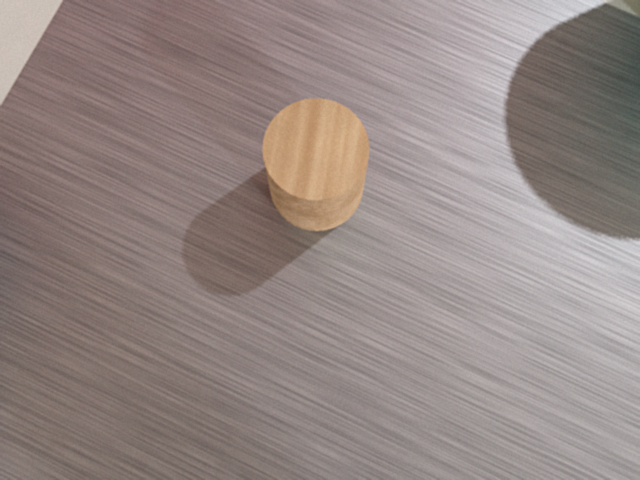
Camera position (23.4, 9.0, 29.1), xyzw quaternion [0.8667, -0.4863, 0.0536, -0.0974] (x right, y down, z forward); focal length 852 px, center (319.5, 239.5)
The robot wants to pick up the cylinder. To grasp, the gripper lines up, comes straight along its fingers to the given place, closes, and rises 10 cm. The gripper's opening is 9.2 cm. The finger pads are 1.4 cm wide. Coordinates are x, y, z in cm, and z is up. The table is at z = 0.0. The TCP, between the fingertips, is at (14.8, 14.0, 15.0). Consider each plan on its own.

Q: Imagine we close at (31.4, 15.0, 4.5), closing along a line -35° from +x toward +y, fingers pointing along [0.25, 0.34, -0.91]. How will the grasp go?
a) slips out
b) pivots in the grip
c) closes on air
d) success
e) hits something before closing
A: c

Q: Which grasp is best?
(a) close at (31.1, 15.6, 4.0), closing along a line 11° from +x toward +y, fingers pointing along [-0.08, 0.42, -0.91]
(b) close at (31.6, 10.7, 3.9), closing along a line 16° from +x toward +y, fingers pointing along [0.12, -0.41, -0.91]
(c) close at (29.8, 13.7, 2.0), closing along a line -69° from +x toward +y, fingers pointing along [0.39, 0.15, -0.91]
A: (c)

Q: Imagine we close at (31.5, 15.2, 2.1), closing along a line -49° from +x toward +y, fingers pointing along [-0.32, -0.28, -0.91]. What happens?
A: A finger catches its edge, and pushes it aside.

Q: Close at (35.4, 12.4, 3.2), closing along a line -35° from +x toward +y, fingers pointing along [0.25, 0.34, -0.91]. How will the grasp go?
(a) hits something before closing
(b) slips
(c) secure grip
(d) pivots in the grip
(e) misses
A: a

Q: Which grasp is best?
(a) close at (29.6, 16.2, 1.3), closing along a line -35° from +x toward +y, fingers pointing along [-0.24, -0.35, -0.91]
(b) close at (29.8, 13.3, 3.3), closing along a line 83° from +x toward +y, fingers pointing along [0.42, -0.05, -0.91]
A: (b)

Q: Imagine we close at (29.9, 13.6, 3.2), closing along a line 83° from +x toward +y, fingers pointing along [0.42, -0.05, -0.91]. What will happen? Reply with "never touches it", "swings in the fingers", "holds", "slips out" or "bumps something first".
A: holds

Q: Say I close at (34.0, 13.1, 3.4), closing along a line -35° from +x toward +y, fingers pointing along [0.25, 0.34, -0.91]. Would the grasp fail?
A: Yes

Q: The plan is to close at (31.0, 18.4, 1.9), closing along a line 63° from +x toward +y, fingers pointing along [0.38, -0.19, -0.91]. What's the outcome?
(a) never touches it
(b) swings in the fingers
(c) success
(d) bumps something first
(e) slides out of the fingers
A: d
